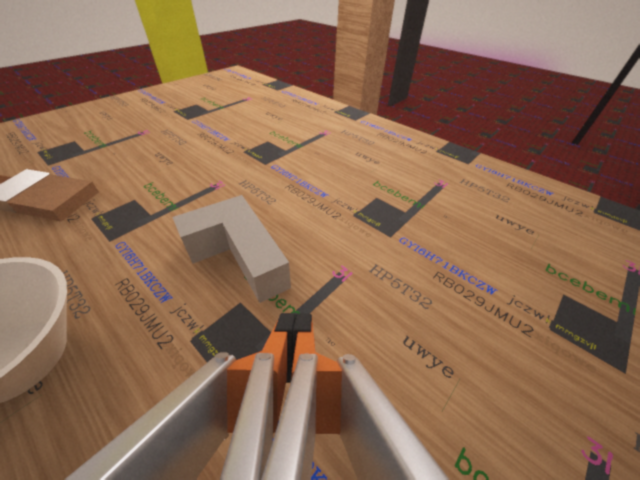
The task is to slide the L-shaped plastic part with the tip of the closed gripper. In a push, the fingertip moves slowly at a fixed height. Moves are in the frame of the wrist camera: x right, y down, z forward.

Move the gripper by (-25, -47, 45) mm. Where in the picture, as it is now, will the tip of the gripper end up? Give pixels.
(264, 247)

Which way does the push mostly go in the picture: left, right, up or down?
up

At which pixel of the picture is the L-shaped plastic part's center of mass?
(237, 241)

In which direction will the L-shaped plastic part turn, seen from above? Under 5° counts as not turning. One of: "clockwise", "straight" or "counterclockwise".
counterclockwise

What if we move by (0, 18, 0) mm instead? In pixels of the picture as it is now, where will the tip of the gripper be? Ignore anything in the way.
(295, 370)
